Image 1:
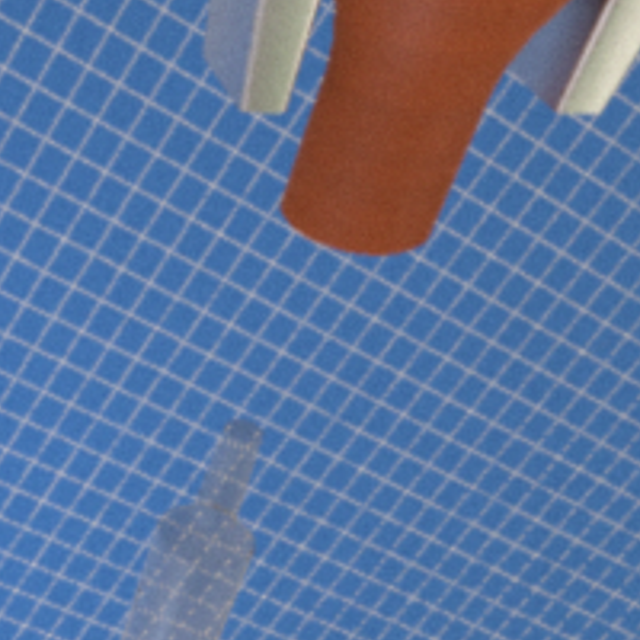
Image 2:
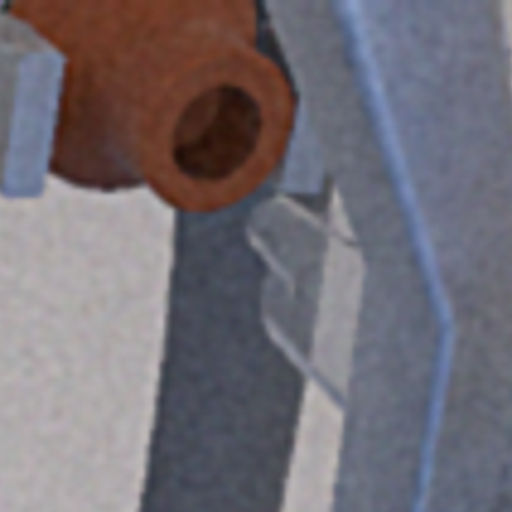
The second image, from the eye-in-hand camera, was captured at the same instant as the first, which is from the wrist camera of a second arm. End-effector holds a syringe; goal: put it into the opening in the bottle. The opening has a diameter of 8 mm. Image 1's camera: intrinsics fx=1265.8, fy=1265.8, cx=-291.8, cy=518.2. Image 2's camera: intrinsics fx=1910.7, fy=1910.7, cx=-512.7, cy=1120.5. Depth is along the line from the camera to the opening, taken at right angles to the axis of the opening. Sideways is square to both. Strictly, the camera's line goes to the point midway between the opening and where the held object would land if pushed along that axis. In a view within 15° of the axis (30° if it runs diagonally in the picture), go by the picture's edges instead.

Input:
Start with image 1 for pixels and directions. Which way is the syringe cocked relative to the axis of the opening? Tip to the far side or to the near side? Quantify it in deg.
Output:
0.0 degrees

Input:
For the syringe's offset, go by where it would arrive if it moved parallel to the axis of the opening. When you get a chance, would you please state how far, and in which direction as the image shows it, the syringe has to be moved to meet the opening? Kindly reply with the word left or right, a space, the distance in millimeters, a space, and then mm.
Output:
right 2.7 mm

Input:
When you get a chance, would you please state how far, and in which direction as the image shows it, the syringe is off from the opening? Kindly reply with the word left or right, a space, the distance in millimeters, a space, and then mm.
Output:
left 2.7 mm
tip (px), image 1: [244, 430]
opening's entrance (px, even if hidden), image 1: [352, 220]
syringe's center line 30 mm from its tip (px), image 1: [176, 615]
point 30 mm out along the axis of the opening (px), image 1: [260, 460]
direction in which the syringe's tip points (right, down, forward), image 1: [0.00, -0.73, -0.68]
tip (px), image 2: [272, 223]
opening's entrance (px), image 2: [216, 134]
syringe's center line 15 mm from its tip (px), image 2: [334, 278]
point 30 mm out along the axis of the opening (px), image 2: [324, 226]
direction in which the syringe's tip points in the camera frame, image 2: [0.01, -0.64, 0.77]
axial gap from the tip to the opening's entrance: 26.2 mm
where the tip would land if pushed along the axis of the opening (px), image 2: [184, 143]
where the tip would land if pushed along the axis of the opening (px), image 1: [322, 216]

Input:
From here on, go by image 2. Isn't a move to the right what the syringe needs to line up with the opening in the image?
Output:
Yes

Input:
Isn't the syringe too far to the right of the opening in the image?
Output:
No
